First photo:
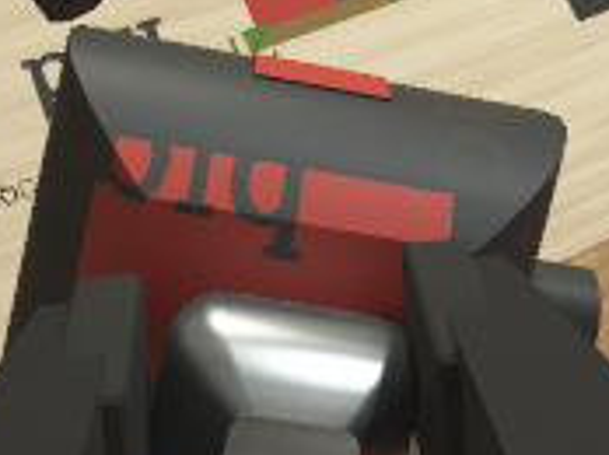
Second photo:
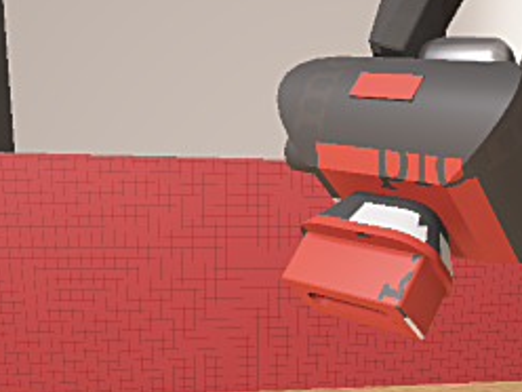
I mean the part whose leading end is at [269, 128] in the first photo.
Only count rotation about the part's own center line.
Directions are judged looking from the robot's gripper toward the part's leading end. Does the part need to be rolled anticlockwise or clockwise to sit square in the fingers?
anticlockwise
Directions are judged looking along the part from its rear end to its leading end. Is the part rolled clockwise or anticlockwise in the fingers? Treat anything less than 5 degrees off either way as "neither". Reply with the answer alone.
clockwise
